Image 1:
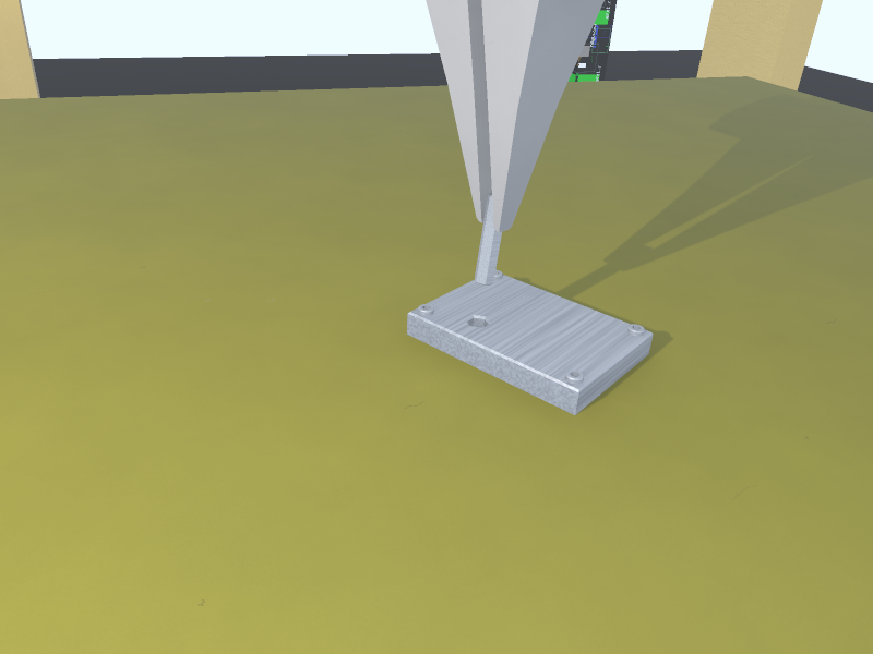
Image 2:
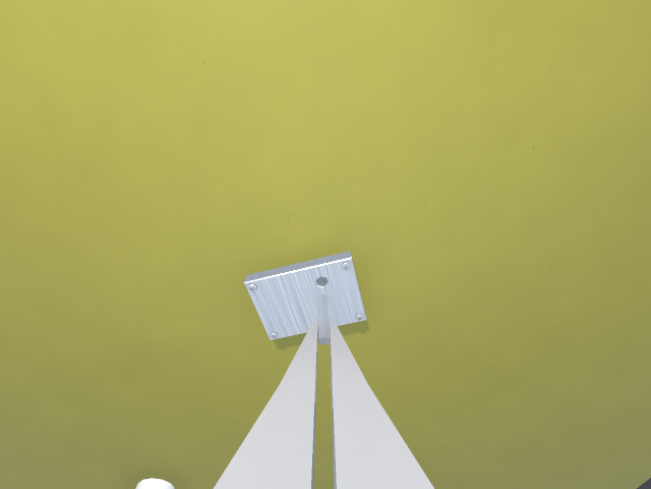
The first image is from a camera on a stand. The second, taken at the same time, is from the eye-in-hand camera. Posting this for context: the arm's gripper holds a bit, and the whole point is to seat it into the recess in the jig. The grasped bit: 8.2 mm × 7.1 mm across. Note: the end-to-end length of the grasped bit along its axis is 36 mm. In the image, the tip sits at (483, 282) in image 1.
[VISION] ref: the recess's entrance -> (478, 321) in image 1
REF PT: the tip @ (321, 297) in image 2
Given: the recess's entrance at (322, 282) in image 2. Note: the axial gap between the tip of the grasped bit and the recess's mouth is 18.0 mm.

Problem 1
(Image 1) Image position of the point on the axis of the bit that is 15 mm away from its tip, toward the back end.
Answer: (489, 247)
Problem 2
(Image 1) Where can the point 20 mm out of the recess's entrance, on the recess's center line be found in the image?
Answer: (482, 277)
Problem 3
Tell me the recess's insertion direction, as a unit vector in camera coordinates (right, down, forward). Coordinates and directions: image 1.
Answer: [-0.06, 0.87, 0.49]
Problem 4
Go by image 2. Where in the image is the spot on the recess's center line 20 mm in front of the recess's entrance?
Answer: (322, 298)
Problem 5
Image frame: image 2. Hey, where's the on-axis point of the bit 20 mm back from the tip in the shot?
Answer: (323, 319)
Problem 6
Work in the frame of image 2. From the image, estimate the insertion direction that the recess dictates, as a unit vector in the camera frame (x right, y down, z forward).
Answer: [-0.02, -0.42, 0.91]
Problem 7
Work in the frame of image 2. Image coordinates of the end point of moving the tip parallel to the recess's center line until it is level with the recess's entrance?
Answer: (321, 283)
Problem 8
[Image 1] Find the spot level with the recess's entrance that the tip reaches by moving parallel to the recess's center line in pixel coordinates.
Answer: (479, 321)
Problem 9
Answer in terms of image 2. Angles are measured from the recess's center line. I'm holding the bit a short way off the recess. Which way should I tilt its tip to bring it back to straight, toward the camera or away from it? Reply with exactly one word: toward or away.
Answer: away
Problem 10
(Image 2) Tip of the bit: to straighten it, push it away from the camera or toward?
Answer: Away
